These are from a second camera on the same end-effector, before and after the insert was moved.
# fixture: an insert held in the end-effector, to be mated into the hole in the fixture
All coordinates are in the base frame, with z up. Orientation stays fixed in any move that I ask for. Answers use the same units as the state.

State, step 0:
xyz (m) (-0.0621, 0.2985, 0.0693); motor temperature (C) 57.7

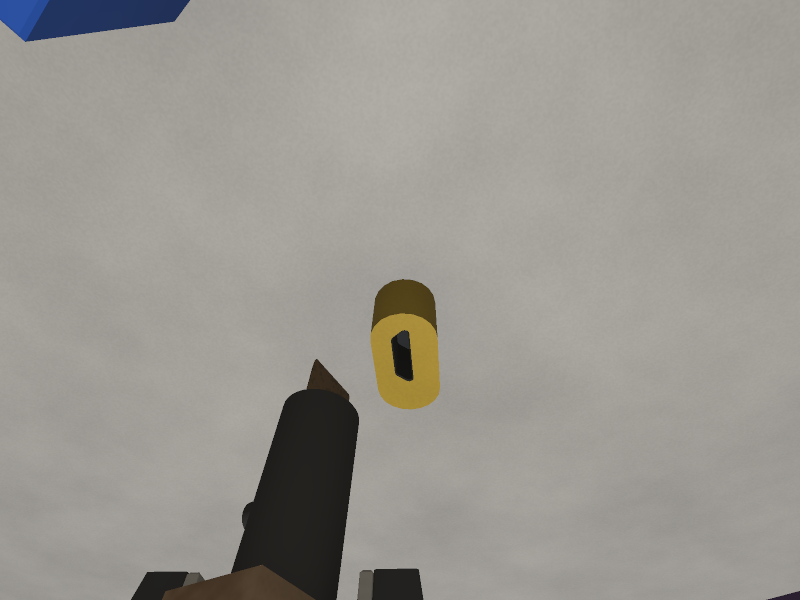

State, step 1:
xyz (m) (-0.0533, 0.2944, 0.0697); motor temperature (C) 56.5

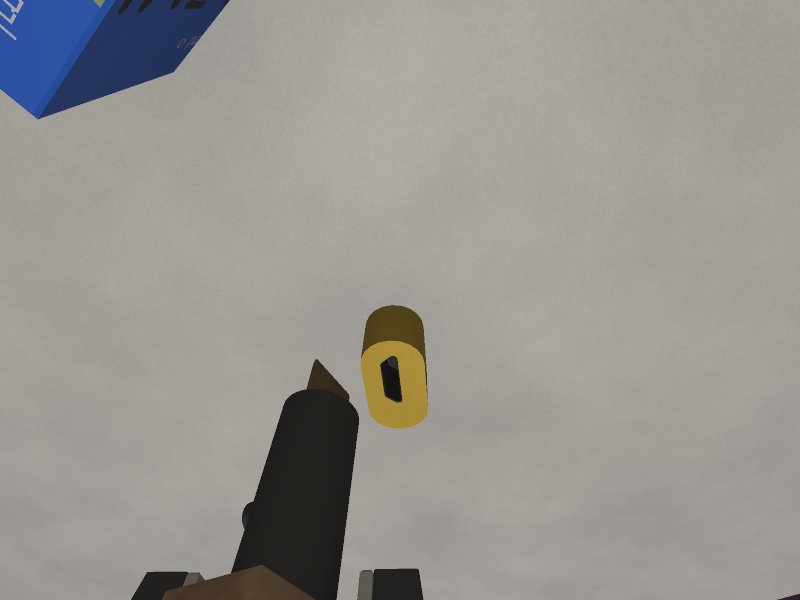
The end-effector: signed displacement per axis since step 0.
(0.0088, -0.0041, 0.0004)

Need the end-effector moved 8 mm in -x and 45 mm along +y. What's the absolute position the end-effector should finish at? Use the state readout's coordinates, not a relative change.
(-0.0613, 0.3394, 0.0697)

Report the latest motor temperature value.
56.5 C
